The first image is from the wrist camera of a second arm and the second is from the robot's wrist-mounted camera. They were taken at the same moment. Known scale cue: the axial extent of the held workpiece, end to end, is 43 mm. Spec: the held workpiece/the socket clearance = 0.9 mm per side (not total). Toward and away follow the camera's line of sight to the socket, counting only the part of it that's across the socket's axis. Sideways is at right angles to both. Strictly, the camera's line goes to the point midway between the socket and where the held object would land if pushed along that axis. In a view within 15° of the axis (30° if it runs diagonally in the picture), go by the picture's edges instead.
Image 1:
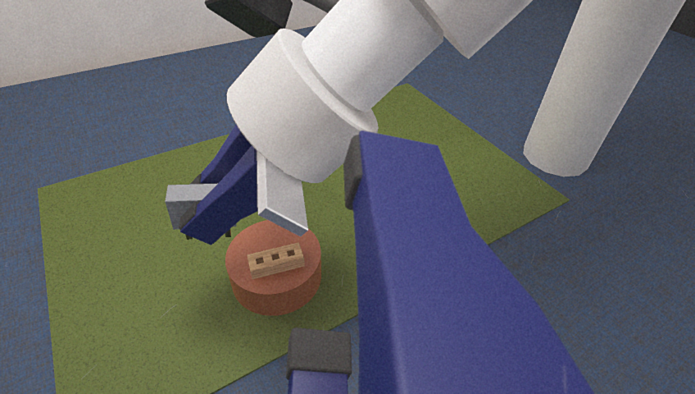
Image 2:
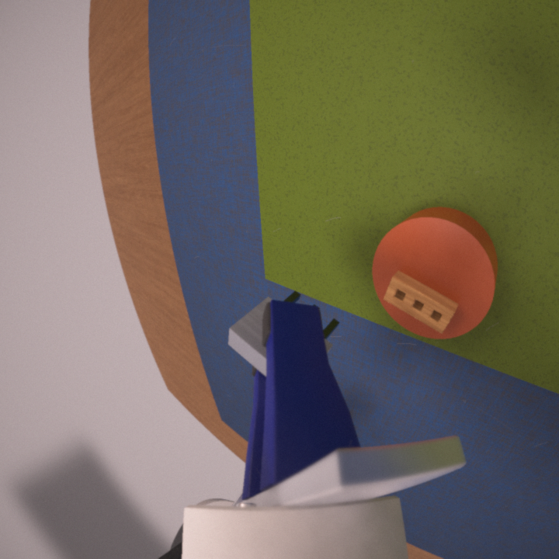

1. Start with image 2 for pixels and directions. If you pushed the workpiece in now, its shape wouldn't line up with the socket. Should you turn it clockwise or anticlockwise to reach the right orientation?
Turn it anticlockwise.

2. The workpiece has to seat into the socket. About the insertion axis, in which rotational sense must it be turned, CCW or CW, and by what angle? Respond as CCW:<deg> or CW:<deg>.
CCW:9

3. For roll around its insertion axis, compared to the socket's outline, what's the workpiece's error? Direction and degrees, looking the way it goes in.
Clockwise 9°

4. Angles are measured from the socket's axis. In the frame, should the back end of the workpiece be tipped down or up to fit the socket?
up

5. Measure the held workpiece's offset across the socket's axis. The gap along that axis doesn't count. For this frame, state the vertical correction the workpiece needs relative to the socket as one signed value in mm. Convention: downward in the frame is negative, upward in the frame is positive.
-37.7 mm

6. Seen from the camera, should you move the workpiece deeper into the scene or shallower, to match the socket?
Shallower

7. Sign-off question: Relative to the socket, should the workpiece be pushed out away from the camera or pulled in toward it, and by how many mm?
In toward the camera, 15.6 mm

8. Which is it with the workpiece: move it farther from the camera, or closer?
Move it closer to the camera, 15.6 mm.
